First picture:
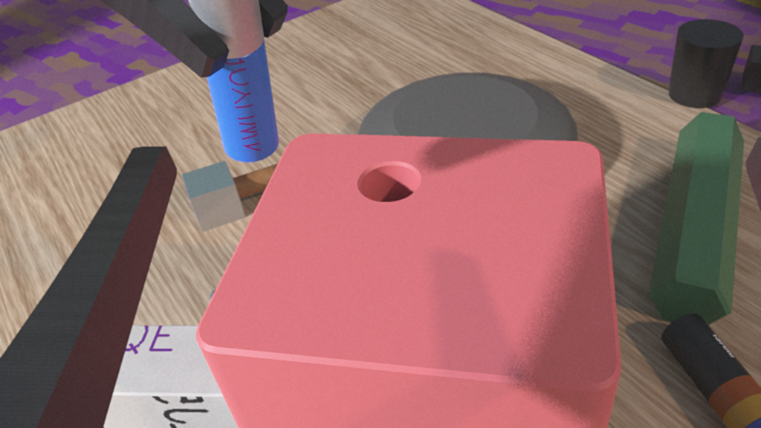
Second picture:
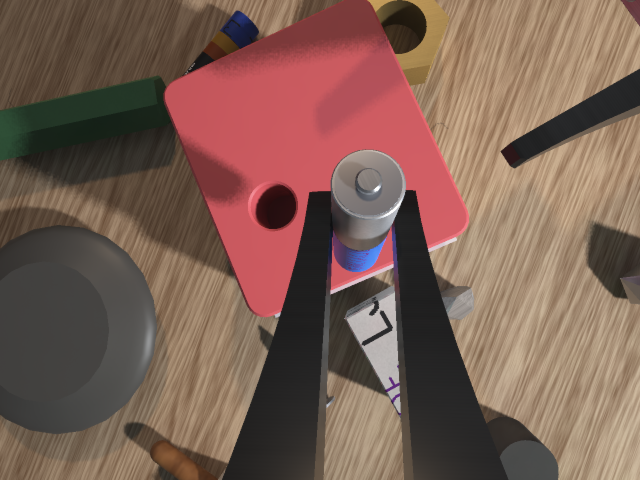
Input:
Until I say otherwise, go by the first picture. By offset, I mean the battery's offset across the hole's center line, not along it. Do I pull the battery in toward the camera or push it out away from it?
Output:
Push it out away from the camera, 7.4 mm.
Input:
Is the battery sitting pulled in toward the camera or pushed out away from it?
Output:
Pulled in toward the camera, 7.4 mm.
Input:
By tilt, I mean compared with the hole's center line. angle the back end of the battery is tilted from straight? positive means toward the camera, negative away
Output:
+9.3°
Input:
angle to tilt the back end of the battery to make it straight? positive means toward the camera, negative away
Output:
-9.3°
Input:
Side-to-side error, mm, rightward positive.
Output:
-26.4 mm
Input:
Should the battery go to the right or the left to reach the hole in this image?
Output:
The right
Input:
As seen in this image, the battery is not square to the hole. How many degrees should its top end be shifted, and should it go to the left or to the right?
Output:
5.0 degrees, to the left
